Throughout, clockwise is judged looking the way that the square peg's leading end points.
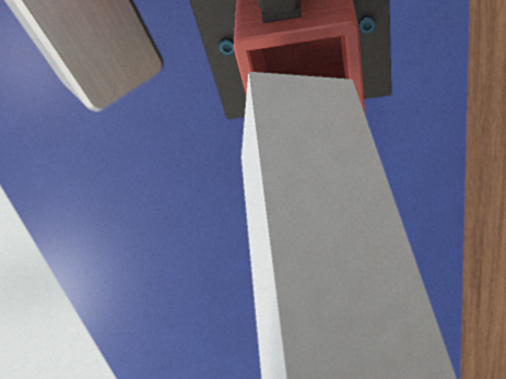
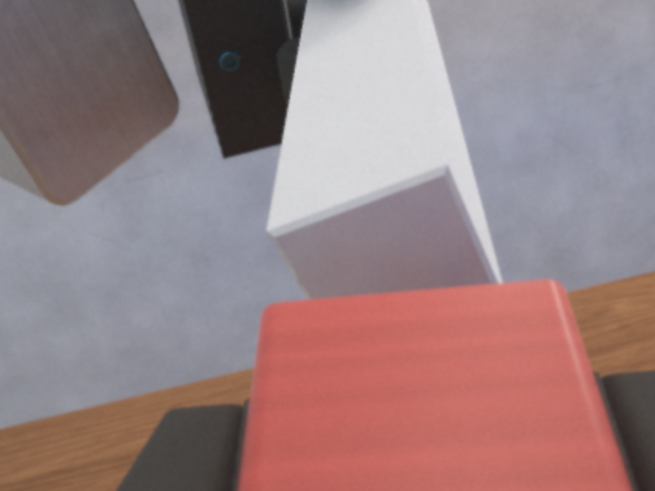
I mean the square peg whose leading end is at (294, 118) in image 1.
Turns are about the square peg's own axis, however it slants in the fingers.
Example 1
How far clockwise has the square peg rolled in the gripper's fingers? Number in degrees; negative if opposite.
+17.2
